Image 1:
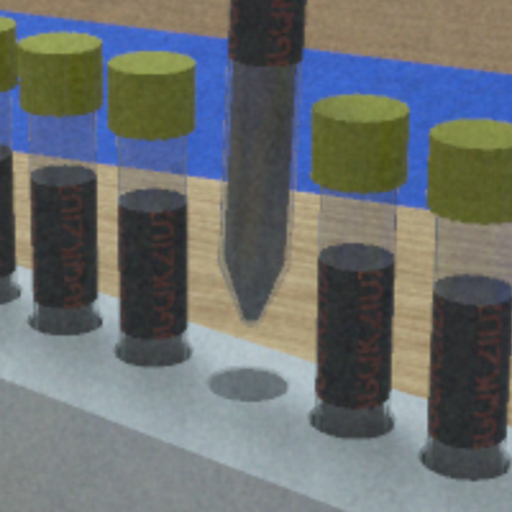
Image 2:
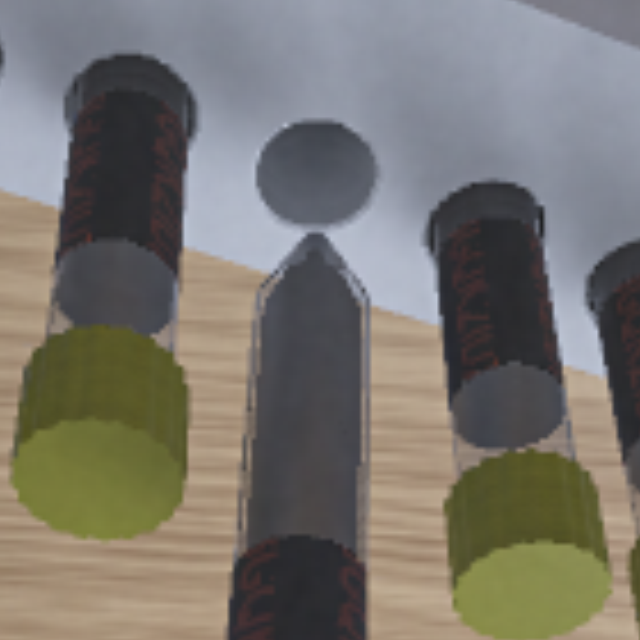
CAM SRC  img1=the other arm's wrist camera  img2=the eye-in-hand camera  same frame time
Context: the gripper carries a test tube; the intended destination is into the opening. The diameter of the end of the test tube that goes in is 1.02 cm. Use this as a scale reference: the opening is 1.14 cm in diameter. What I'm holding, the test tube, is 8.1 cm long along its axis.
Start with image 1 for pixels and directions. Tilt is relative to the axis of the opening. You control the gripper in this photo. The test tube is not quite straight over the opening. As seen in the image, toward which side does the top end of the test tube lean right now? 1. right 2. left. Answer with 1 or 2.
1

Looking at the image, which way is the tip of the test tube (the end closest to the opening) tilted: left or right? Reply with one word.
left

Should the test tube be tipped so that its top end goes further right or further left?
left
